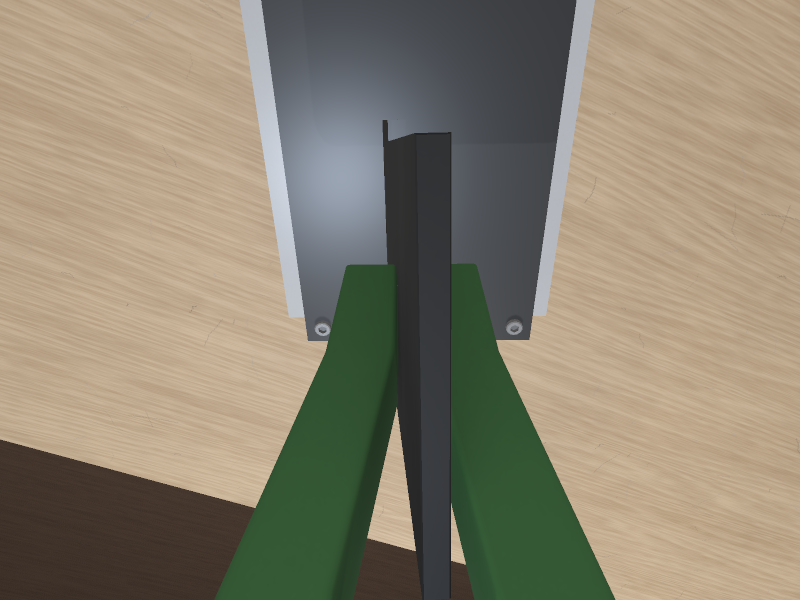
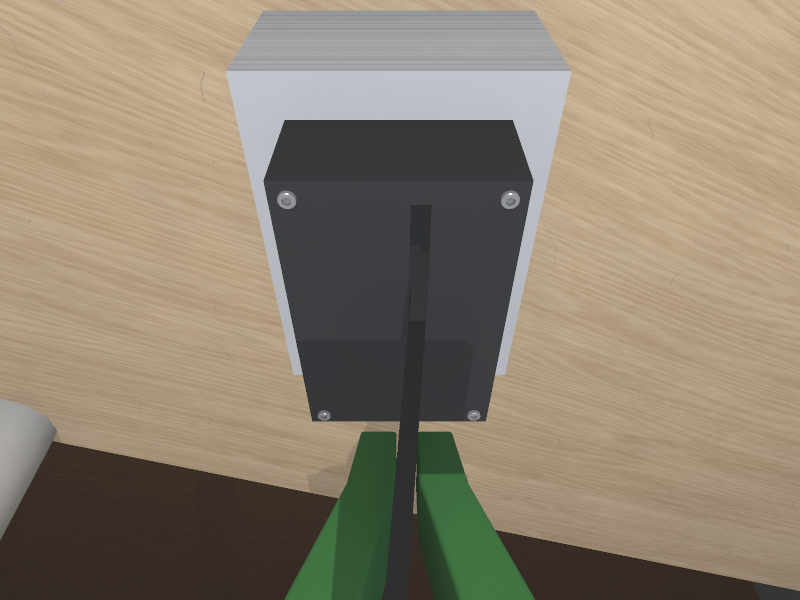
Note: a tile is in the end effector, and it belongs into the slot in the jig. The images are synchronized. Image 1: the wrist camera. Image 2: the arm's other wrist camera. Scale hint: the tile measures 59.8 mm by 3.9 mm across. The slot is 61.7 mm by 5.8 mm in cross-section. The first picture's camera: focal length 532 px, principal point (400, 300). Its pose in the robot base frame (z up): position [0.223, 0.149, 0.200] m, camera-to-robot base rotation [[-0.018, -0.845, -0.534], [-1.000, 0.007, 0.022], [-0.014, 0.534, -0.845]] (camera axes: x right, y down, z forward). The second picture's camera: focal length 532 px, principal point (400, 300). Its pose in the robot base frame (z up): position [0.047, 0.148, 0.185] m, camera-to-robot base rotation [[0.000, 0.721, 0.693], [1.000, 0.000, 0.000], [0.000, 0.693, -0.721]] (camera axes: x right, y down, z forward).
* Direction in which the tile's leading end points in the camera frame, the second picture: [0.09, -0.87, 0.49]
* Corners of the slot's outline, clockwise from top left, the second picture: (410, 205), (431, 205), (424, 352), (408, 352)
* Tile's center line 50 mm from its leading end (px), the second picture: (406, 486)
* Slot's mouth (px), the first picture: (396, 231)
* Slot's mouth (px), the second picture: (418, 288)
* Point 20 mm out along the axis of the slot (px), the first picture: (394, 265)
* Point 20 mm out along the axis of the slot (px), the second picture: (420, 335)
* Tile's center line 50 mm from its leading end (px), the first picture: (411, 315)
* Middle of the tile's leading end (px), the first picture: (395, 259)
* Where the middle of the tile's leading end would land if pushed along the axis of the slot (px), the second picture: (419, 282)
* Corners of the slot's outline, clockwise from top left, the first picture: (382, 119), (405, 119), (407, 321), (389, 321)

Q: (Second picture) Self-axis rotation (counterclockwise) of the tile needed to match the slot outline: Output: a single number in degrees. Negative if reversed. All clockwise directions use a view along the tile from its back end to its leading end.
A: 0

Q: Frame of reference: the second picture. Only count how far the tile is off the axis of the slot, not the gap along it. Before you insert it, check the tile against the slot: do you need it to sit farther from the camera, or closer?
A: Farther

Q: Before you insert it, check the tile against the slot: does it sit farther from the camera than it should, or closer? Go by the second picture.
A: Closer

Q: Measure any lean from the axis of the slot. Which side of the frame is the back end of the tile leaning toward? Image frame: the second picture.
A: Left
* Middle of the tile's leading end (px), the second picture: (420, 309)

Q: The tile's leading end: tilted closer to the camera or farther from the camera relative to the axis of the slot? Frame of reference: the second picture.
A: Closer

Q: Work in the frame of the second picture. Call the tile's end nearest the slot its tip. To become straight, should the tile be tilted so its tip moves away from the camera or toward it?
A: It should be tilted so its tip moves away from the camera.
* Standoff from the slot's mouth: 12.1 mm
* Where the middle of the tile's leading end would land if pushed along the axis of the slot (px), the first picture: (396, 239)

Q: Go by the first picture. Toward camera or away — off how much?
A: 2.5 mm away from the camera.

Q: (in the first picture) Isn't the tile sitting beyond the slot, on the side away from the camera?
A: Yes
